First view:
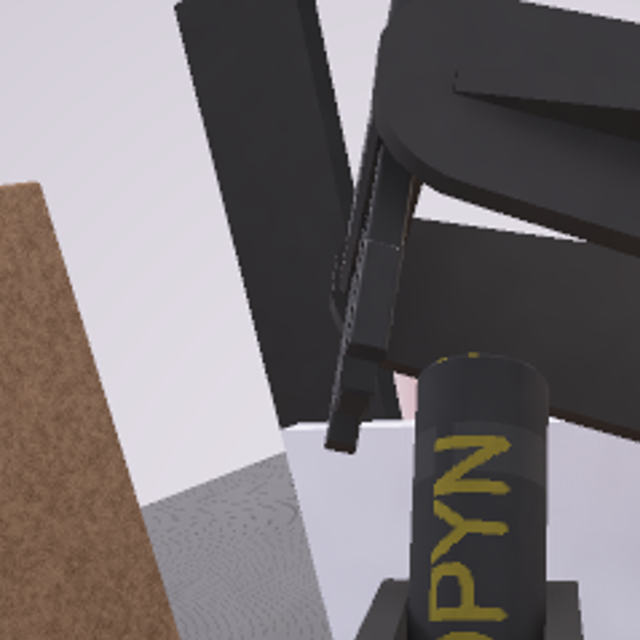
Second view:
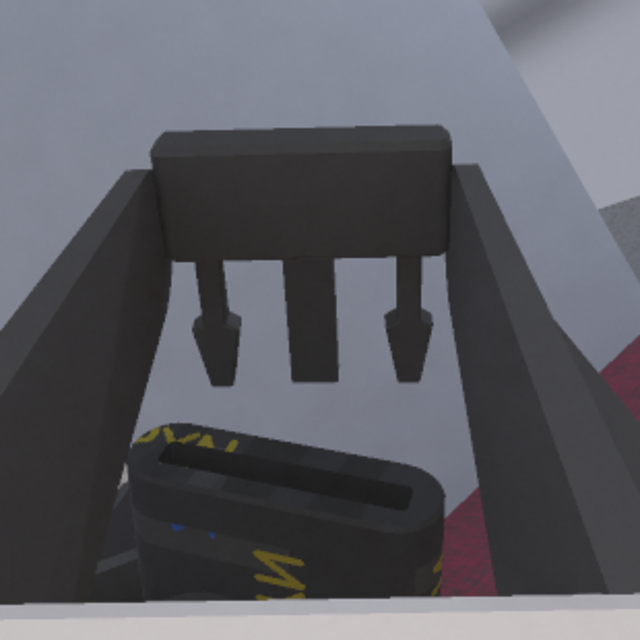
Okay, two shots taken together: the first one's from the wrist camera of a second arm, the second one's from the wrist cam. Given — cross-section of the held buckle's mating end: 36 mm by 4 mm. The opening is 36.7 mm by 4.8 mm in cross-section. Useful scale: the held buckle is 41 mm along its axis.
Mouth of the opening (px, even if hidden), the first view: [496, 447]
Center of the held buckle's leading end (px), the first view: [352, 404]
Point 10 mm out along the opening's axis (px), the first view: [497, 367]
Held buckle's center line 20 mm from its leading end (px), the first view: [377, 251]
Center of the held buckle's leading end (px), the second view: [315, 376]
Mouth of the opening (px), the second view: [282, 474]
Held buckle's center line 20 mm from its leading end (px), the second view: [309, 268]
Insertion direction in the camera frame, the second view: [0.00, 0.92, 0.38]
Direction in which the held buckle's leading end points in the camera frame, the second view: [0.03, 0.88, 0.47]
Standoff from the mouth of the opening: 4.9 mm
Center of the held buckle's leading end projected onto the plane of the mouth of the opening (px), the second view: [316, 402]
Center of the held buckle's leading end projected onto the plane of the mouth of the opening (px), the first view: [350, 444]

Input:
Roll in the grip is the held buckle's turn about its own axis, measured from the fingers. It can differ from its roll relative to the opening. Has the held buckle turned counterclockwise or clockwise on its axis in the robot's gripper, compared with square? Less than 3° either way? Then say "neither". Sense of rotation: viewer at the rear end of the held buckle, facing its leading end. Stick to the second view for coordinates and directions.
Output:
neither

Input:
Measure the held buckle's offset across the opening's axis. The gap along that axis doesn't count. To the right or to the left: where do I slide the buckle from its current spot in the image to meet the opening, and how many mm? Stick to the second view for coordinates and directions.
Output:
To the left, 5.4 mm

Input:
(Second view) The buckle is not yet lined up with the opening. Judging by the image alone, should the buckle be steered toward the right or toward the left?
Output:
Toward the left

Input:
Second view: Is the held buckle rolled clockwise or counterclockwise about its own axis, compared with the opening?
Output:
Counterclockwise

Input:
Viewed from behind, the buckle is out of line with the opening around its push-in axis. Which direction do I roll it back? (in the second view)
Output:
Clockwise

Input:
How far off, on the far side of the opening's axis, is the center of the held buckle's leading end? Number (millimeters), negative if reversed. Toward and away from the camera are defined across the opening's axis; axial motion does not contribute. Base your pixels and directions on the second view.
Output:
16.1

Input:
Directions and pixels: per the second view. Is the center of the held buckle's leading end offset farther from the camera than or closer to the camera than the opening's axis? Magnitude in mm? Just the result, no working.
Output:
16.1 mm farther

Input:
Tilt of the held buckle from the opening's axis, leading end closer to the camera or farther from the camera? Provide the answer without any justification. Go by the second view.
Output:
Farther

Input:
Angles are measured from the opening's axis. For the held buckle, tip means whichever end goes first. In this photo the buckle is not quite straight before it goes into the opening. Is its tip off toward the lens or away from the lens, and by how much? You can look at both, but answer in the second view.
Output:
Away from the lens, 5°

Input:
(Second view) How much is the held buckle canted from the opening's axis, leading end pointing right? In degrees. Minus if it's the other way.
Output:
2

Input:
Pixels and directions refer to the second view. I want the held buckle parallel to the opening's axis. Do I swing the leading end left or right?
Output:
Left

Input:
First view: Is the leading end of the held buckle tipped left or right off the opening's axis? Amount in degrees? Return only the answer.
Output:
6° left

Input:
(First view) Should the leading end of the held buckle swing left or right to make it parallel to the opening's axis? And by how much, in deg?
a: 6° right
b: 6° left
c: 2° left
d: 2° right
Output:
a
